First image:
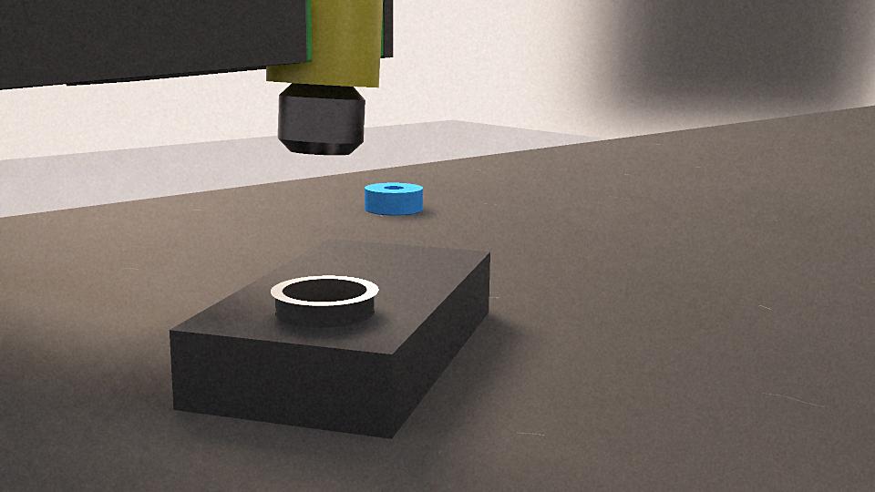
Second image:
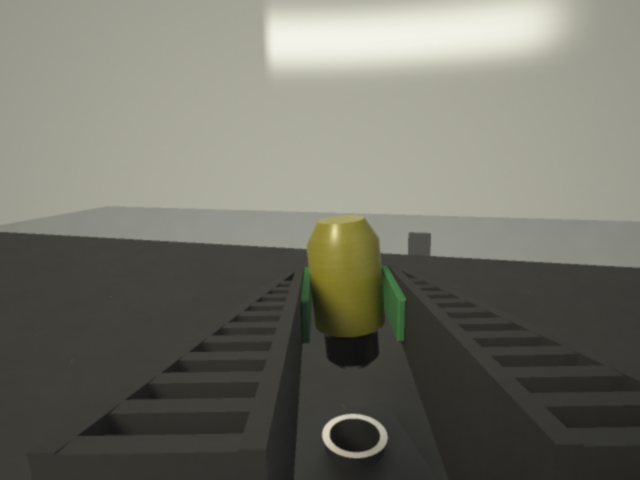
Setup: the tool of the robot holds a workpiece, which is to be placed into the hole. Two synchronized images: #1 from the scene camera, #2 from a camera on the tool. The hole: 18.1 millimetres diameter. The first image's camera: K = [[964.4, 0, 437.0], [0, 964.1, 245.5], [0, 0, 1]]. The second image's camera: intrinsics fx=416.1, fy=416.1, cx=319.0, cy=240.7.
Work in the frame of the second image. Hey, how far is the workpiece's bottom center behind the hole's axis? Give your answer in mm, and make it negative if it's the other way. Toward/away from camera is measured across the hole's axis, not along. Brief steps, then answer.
The second image: bottom at (353, 360), hole at (354, 434)
The first image: bottom at (320, 152), hole at (324, 290)
Let g be the gap along the axis, d the offset away from the second image's camera, and s the offset to the right in the second image
s ≈ -0.4 mm
In the second image it looks 22.7 mm out along the axis: 0.79 g + 0.61 d = 22.7
In the first image it looks 28.6 mm out along the axis: 0.96 g - 0.18 d - 0.21 s = 28.6
Solving: g = 29.5 mm, d = -1.0 mm
So: -1.0

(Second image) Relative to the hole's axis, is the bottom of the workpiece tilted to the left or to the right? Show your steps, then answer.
Bottom at (353, 360)
30 mm back along its center line: (345, 275)
If it were straight, that would be at (353, 275)
The difference has a component of 7.6 px to the left
At about 3.12 px/mm, that's 7.6 / 3.12 = 2.4 mm
Its top leans asin(2.4 / 30) = 5° that way, so its bottom points to the right
So: right

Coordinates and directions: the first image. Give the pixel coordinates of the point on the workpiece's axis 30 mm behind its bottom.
(325, 4)

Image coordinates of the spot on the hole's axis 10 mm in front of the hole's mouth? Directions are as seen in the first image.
(324, 244)

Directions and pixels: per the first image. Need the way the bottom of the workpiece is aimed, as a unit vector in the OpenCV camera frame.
[-0.06, 0.98, 0.17]

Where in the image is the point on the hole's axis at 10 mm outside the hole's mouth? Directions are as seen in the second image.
(354, 409)

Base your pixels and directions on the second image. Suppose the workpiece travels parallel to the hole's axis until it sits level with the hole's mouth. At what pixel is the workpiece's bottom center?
(353, 436)

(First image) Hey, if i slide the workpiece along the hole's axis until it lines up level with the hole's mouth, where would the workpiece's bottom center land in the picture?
(322, 288)
